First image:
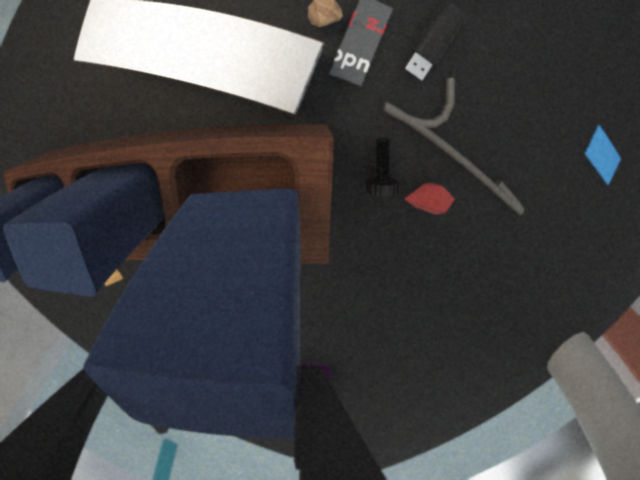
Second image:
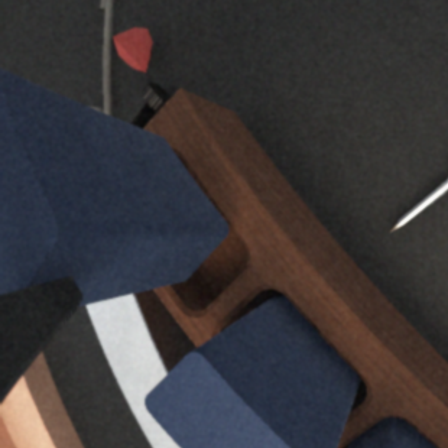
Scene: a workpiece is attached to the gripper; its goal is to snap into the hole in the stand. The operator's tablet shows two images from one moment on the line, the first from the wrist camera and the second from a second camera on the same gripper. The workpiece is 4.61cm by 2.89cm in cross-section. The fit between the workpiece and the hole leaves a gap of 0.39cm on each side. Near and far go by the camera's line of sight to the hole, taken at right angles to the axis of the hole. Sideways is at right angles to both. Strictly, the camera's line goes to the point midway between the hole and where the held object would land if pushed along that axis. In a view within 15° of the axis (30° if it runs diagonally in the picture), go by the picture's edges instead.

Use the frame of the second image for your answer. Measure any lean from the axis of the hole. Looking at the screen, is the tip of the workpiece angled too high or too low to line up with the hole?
Too low
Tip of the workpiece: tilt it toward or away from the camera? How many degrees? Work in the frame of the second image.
Toward, 3.8°
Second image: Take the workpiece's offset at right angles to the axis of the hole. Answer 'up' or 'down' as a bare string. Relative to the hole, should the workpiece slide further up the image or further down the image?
down
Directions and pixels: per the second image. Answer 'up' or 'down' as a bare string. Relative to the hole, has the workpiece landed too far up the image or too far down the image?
up
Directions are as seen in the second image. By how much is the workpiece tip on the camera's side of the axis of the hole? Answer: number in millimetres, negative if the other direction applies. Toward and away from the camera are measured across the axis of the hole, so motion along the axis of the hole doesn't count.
2.3
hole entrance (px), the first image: (232, 199)
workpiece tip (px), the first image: (244, 222)
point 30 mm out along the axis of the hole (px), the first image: (212, 229)
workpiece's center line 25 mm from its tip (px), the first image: (232, 259)
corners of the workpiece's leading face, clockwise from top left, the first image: (185, 194), (298, 188), (301, 249), (200, 252)
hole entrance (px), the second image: (178, 233)
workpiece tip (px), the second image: (167, 207)
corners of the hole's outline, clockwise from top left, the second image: (171, 144), (253, 260), (192, 320), (116, 208)
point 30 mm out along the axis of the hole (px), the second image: (129, 240)
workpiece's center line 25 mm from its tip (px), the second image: (127, 204)
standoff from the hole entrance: 8.8 mm
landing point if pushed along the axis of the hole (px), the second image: (180, 207)
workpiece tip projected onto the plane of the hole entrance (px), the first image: (248, 214)
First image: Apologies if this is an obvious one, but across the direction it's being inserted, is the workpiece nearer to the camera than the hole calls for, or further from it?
further
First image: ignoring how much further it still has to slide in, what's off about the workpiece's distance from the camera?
it's too far
